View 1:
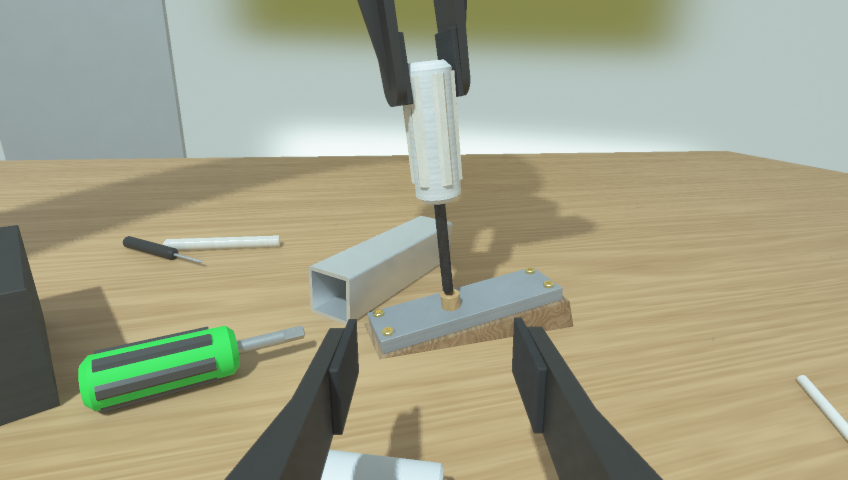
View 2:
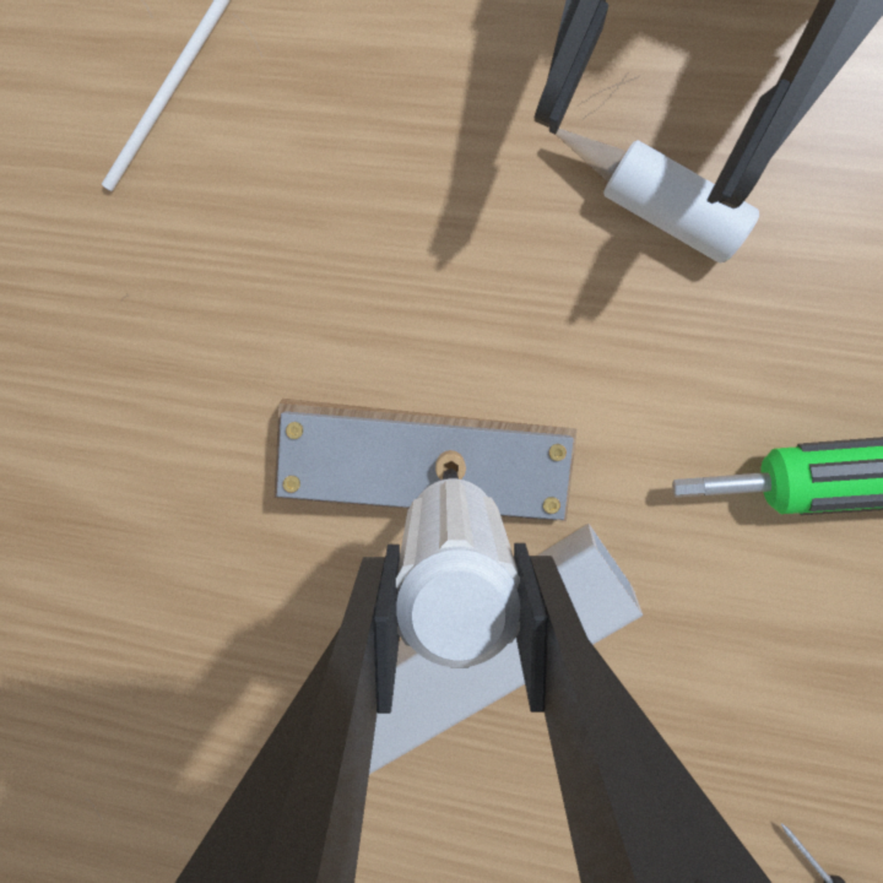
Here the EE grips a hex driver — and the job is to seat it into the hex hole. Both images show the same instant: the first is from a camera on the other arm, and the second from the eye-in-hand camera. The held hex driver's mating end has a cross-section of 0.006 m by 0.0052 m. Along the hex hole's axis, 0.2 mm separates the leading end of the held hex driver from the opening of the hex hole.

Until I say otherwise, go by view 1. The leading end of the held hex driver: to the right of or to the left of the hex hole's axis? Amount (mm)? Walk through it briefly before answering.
Leading end at (448, 290), hex hole at (449, 293)
Gap along the axis ≈ 0.2 mm
Pushed straight in, it lands at (448, 291)
Its miss has a component of 1.5 px to the left
Scale that way ≈ 1.82 px/mm
Offset = 1.5 / 1.82 = 0.8 mm
Answer: left, 0.8 mm
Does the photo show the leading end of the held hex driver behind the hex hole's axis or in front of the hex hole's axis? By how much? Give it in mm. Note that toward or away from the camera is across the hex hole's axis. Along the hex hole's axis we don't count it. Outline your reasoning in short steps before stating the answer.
Leading end at (448, 290), hex hole at (449, 293)
Gap along the axis ≈ 0.2 mm
Pushed straight in, it lands at (448, 291)
Its miss has a component of 2.1 px away from the viewer
Scale that way ≈ 0.91 px/mm
Offset = 2.1 / 0.91 = 2.3 mm
Answer: behind, 2.3 mm
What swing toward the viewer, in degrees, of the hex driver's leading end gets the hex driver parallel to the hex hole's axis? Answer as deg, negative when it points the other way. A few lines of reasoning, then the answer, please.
Leading end at (448, 290)
50 mm back along its center line: (439, 205)
If it were straight, that would be at (438, 205)
The difference has a component of 0.2 px away from the viewer
At about 0.63 px/mm, that's 0.2 / 0.63 = 0.3 mm
Its rear end leans asin(0.3 / 50) = 0° that way
Answer: 0
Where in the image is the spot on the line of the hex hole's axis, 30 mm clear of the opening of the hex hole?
(444, 243)
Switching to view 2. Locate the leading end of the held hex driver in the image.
(450, 476)
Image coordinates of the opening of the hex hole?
(450, 469)
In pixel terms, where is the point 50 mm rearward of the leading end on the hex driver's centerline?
(452, 513)
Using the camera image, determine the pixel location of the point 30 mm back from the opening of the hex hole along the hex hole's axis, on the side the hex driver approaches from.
(453, 488)
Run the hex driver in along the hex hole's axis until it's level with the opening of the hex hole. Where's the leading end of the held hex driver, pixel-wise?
(450, 475)
